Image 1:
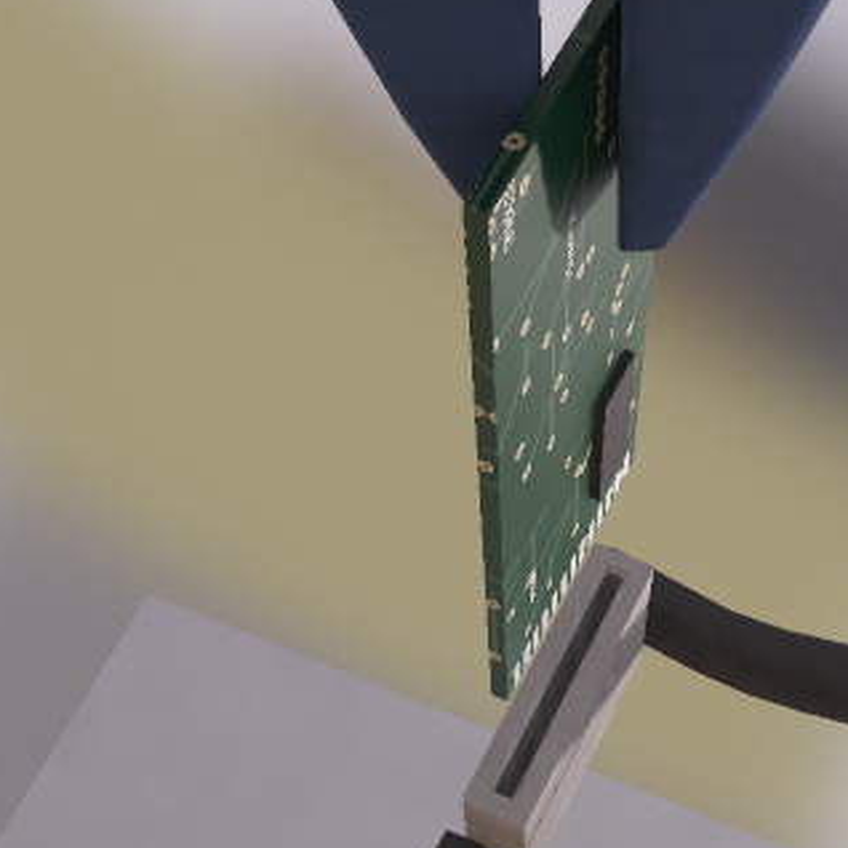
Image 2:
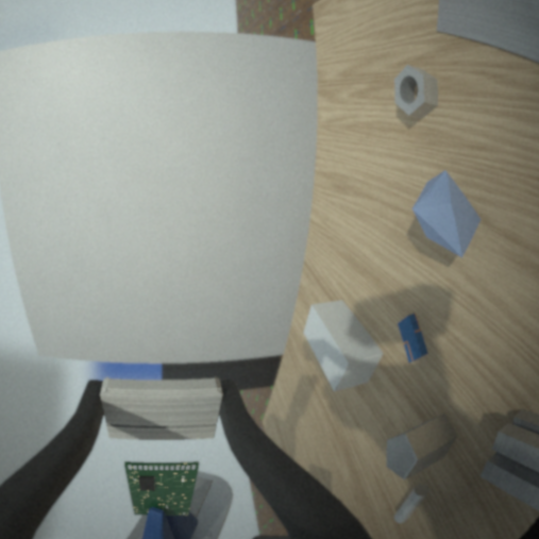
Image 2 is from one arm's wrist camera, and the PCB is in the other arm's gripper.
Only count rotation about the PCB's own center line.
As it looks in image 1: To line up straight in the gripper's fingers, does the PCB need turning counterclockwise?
Yes
